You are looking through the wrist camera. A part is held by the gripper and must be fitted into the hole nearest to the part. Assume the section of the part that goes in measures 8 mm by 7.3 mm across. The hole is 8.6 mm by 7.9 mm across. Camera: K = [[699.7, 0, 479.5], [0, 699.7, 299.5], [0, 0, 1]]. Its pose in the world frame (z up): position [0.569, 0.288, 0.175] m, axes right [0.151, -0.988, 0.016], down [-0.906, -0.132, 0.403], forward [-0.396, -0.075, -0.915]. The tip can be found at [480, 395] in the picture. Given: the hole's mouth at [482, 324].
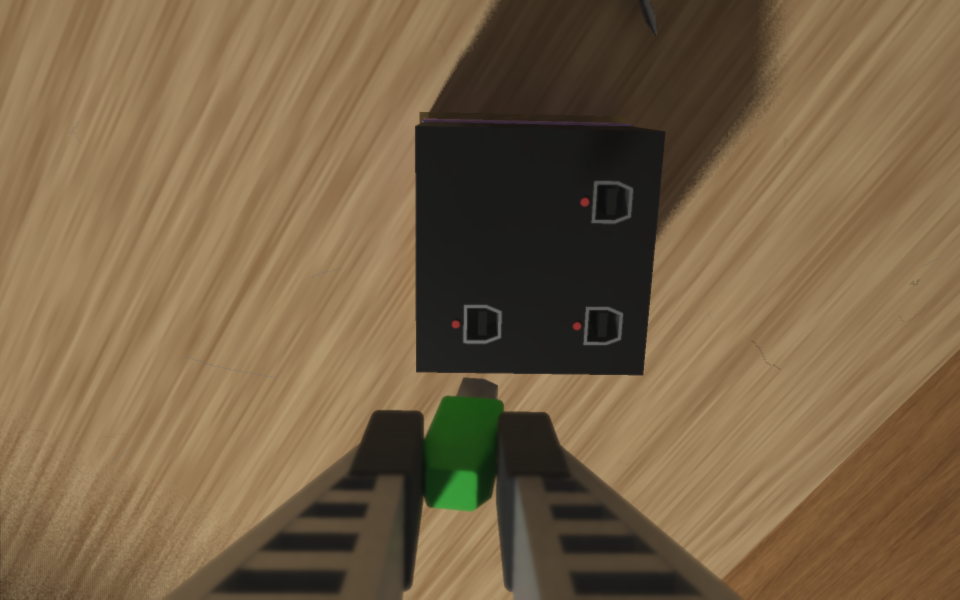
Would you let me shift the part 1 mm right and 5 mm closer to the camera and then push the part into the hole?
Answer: Not yet. Swing the part's back end 9° right, pivoting on its tip. Then make that move, and slide it straight in.

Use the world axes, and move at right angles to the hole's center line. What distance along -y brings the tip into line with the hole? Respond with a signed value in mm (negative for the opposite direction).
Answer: 0

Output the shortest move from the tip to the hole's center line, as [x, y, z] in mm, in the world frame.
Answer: [4.9, -0.5, -0.7]

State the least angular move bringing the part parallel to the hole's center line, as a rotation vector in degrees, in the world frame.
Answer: [8, 2, -1]
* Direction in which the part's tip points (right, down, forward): [0.13, -0.28, 0.95]
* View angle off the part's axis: 25°
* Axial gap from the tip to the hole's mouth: 34 mm
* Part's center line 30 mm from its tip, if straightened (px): [484, 468]
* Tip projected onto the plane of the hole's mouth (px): [477, 342]
